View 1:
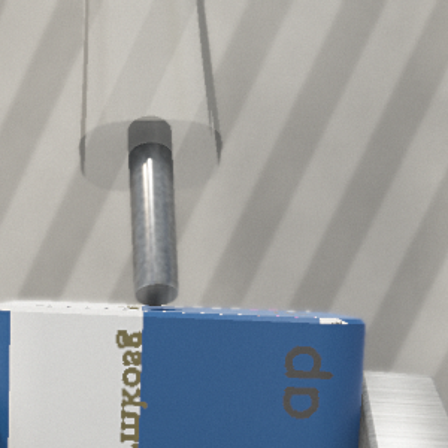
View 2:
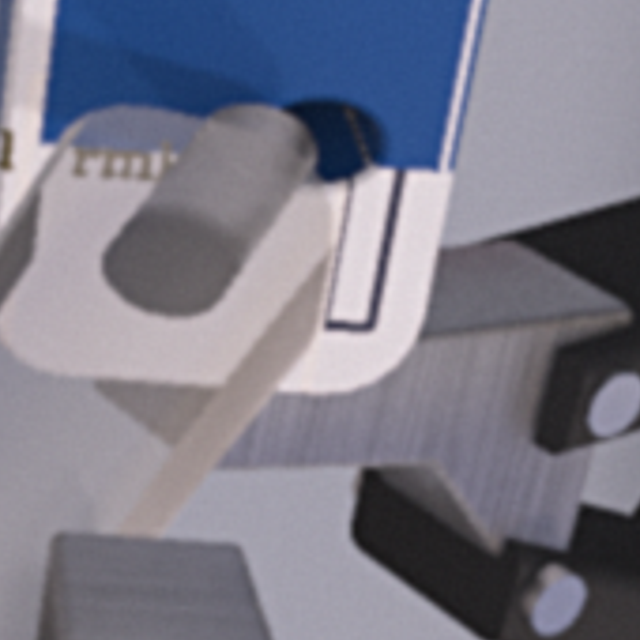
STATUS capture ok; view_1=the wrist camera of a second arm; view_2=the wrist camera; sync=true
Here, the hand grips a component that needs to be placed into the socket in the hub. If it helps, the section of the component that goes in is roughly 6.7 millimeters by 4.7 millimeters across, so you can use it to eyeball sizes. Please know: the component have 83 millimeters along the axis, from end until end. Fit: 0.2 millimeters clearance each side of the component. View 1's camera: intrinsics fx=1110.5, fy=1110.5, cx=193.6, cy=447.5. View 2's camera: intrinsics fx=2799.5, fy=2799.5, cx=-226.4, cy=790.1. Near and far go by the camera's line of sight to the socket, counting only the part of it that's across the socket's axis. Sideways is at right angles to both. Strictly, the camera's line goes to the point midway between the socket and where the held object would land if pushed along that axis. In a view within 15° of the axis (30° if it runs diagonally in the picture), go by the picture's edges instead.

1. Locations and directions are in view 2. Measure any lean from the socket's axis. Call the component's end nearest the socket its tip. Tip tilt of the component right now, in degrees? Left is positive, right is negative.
-21°

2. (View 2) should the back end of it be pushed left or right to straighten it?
right

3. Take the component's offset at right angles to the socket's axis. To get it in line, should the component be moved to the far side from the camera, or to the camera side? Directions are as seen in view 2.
To the far side from the camera, 1.9 mm.

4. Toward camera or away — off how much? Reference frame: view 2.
1.9 mm toward the camera.
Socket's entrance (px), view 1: x=153, y=309
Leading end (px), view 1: x=156, y=295
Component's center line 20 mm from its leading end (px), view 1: x=148, y=116
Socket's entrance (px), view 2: x=320, y=145
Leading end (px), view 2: x=260, y=143
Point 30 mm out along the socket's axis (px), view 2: x=401, y=369
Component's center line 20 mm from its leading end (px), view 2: x=152, y=289
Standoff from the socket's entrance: 1.3 mm
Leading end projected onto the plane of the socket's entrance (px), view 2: x=257, y=135
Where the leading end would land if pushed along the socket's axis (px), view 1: x=156, y=308

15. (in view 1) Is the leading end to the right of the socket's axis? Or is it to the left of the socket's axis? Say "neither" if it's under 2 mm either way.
neither

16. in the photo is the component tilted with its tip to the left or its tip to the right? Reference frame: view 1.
right

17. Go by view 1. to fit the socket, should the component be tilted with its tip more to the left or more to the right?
left
